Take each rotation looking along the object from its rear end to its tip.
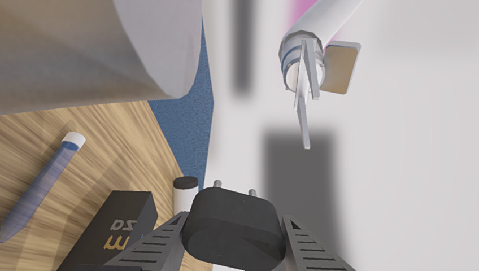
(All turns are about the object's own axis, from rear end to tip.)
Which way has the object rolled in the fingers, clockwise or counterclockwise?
Clockwise
